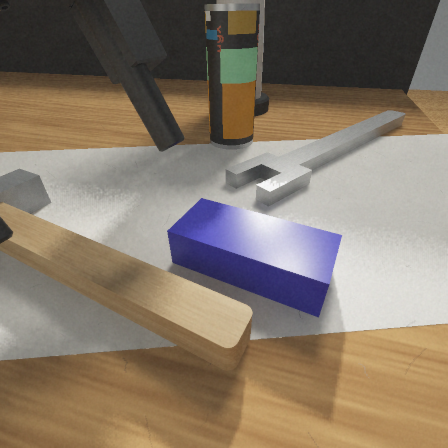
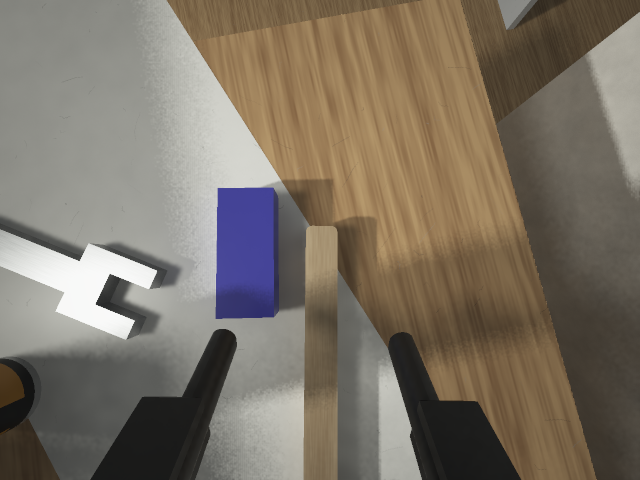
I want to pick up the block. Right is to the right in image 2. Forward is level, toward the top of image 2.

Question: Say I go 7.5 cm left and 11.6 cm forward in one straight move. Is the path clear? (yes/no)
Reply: yes
